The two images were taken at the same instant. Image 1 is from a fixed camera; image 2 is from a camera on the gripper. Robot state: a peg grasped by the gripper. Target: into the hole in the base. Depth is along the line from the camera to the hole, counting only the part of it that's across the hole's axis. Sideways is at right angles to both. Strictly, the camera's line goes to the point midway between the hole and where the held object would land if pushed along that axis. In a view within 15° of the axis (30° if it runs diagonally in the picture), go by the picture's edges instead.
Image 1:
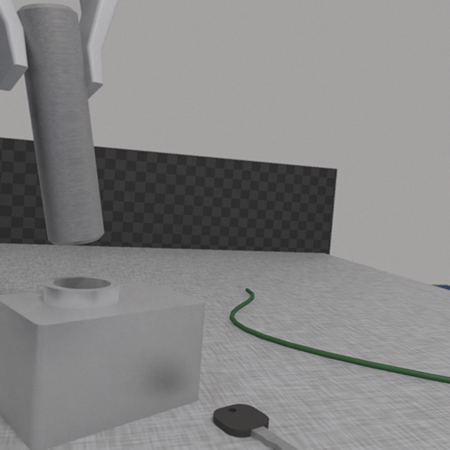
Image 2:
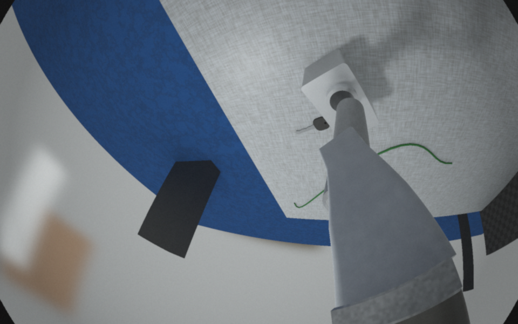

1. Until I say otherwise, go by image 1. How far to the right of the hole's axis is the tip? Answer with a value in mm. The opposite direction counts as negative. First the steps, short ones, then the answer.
Tip at [77, 239], hole at [82, 283]
Gap along the axis ≈ 19.2 mm
Pushed straight in, it lands at [75, 280]
Its miss has a component of 7.6 px left
Scale that way ≈ 2.24 px/mm
Offset = 7.6 / 2.24 = 3.4 mm
Final answer: -3.4

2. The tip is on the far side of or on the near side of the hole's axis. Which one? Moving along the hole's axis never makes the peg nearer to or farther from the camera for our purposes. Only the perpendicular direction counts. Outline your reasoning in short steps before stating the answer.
Image 1: tip at [77, 239], hole at [82, 283]
Image 2: tip at [350, 110], hole at [342, 101]
Let g be the gap along the axis, d the offset away from image 1's camera, and s the offset to the right in image 1
s ≈ -3.4 mm
In image 1 it looks 20.0 mm out along the axis: 0.98 g + 0.21 d = 20.0
In image 2 it looks 6.1 mm across the axis (right is positive): 1.0 d - 0.08 s = 6.1
Solving: g = 19.2 mm, d = 5.8 mm
Final answer: far side

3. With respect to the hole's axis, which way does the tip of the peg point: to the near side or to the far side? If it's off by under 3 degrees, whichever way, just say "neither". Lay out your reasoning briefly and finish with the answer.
If it were straight, the peg would be seen about 83° from end-on
It's seen about 78° from end-on
Its rear end leans 83 - 78 = 5° to the near side, so its tip points to the far side
Final answer: far side

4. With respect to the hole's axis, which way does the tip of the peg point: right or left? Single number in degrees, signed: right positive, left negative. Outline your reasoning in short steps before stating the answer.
Tip at [77, 239]
50 mm back along its center line: [62, 131]
If it were straight, that would be at [82, 132]
The difference has a component of 19.5 px left
At about 2.32 px/mm, that's 19.5 / 2.32 = 8.4 mm
Its rear end leans asin(8.4 / 50) = 10° that way, so its tip points right
Final answer: +10
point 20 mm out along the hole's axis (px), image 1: [84, 240]
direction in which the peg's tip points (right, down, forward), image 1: [0.07, 0.98, 0.20]
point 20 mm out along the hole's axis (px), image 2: [344, 113]
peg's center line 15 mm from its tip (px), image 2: [350, 117]
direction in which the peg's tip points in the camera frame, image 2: [0.39, -0.66, 0.65]
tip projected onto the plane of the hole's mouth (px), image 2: [348, 98]
